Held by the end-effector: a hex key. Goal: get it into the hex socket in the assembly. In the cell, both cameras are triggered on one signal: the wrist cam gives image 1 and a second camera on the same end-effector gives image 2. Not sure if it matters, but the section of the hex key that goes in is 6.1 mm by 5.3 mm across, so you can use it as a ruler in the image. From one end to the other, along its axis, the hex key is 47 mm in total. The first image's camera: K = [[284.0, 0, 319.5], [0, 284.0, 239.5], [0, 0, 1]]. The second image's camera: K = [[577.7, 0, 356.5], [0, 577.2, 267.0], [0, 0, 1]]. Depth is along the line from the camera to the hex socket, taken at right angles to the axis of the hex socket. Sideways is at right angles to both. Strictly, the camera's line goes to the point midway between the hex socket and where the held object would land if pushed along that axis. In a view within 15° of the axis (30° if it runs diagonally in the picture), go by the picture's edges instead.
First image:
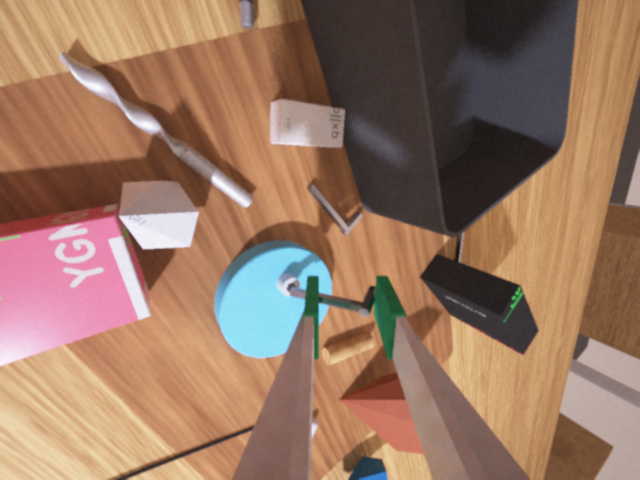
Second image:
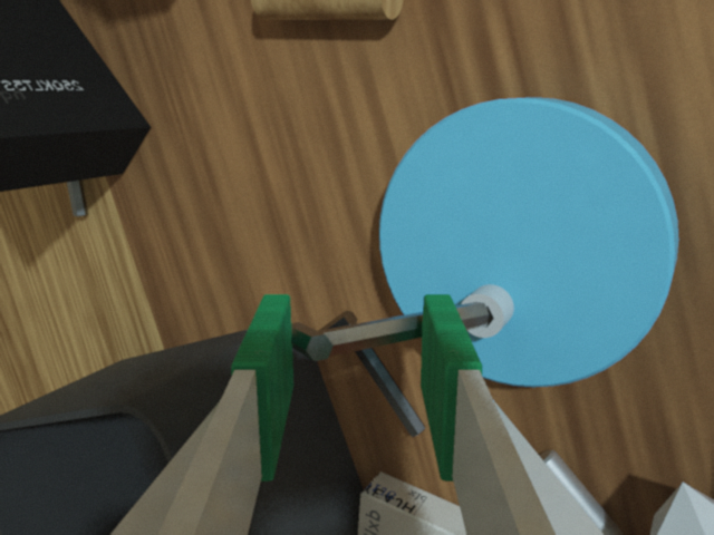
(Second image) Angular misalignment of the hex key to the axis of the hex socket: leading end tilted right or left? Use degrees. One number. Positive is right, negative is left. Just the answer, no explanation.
+34.6
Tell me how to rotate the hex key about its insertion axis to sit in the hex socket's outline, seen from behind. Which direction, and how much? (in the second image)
Clockwise, 13.0 degrees
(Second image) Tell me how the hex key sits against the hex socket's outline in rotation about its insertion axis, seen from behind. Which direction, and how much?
Counterclockwise, 13.0 degrees
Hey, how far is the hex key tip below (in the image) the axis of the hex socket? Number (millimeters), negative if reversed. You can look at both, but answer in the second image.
-2
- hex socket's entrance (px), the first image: x=291, y=287
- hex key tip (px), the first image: x=291, y=291
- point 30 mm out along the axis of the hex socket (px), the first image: x=317, y=312
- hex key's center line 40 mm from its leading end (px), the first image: x=358, y=306
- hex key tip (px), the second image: x=482, y=312
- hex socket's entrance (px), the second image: x=481, y=315
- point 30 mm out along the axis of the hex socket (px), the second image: x=431, y=362
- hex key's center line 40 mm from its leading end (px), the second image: x=331, y=342
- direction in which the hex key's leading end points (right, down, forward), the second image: [0.91, -0.13, 0.39]
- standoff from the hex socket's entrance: 2 mm
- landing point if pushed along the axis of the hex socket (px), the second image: x=485, y=310
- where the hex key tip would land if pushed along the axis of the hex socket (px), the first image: x=290, y=290
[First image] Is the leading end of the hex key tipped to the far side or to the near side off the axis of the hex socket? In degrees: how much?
near side, 22.3°
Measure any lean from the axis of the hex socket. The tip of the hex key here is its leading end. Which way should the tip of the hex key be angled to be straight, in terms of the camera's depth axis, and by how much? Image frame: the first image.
Away from the camera, 22.3°
